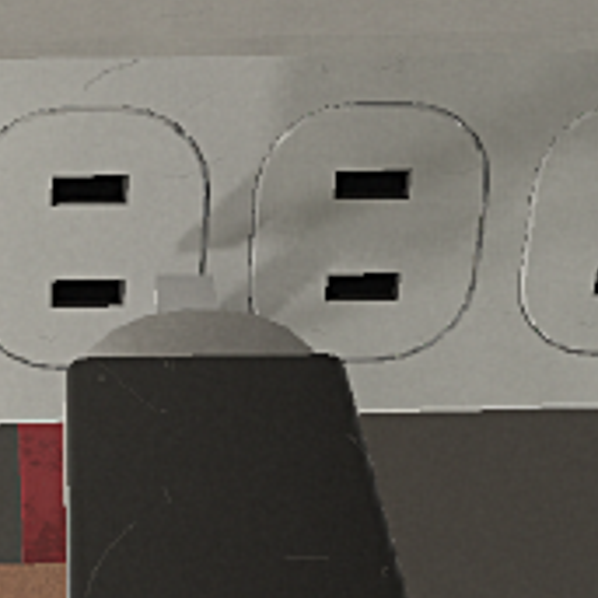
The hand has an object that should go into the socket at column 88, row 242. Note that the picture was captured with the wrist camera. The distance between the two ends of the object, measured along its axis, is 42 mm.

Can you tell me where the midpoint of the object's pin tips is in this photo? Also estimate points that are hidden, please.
(182, 327)

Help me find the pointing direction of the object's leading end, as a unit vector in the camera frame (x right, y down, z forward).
[-0.01, -0.44, 0.90]

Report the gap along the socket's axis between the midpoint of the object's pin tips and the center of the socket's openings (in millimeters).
2

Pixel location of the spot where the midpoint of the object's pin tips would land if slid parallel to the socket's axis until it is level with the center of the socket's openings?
(180, 318)

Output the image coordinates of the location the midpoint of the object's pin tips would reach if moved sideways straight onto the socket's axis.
(90, 250)

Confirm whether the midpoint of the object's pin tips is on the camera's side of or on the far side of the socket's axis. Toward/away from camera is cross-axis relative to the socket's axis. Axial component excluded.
far side

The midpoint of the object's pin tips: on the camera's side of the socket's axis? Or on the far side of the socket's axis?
far side

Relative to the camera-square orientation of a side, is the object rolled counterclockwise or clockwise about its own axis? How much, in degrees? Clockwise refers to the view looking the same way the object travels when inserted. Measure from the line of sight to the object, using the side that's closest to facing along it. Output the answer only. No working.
7 deg clockwise

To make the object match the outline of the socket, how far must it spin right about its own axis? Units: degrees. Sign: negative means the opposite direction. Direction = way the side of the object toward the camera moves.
2
